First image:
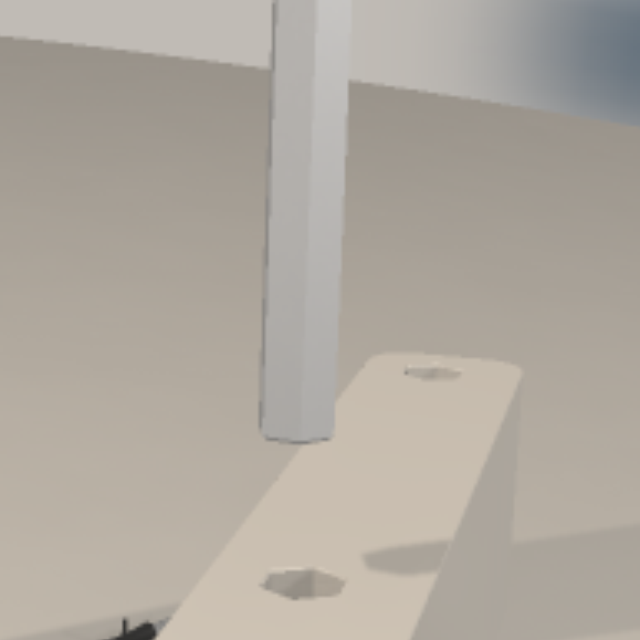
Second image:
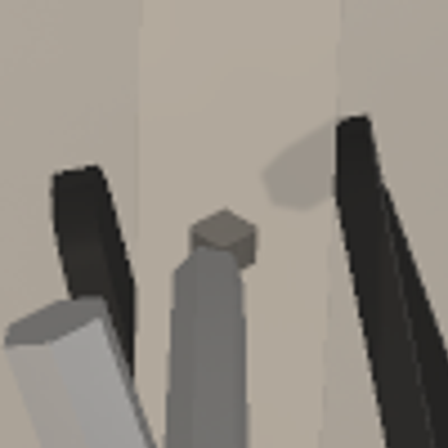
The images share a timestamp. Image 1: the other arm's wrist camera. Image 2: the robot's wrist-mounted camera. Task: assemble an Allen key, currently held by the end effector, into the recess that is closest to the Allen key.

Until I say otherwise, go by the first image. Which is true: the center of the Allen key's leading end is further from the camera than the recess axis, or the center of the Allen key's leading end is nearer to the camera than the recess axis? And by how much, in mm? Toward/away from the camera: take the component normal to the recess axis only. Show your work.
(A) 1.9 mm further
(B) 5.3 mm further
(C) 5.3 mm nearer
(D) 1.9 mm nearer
The first image: tip at (295, 435), recess at (303, 582)
The second image: tip at (209, 277), recess at (223, 245)
Let g be the gap along the axis, d the offset away from the first image's camera, and s the offset to the right in the first image
s ≈ -0.9 mm
In the first image it looks 11.3 mm out along the axis: 0.93 g + 0.38 d = 11.3
In the second image it looks 2.8 mm out along the axis: 0.38 g - 0.91 d - 0.18 s = 2.8
Solving: g = 11.4 mm, d = 1.9 mm
Final answer: A

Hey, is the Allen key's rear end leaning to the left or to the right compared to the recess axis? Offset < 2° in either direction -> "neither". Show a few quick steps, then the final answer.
Tip at (295, 435)
30 mm back along its center line: (310, 46)
If it were straight, that would be at (305, 47)
The difference has a component of 5.1 px to the right
At about 13.57 px/mm, that's 5.1 / 13.57 = 0.4 mm
Its rear end leans asin(0.4 / 30) = 1° that way, so its tip points to the left
Final answer: neither

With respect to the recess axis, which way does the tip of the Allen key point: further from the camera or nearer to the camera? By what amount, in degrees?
Nearer, 3°

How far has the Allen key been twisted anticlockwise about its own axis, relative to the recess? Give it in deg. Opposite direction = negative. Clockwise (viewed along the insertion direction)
19
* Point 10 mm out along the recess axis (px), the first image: (306, 461)
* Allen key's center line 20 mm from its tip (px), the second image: (207, 363)
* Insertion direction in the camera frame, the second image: [0.03, -0.47, 0.88]
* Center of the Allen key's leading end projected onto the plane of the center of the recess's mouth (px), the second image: (209, 228)
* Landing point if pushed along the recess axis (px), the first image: (292, 572)
